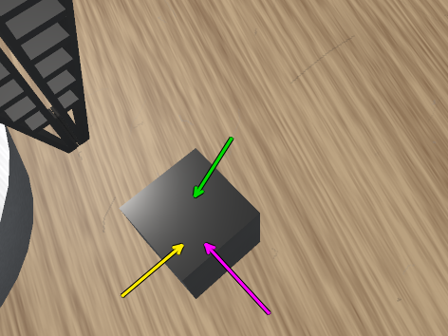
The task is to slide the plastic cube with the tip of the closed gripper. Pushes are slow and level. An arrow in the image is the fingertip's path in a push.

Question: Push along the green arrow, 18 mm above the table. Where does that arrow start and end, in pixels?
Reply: From (231, 138) to (195, 195)

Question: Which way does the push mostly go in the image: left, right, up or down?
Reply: down

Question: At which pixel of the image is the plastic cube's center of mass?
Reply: (195, 226)

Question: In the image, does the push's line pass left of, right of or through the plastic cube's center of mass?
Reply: Left of it

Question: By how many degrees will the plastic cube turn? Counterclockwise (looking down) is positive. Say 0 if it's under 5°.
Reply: 19
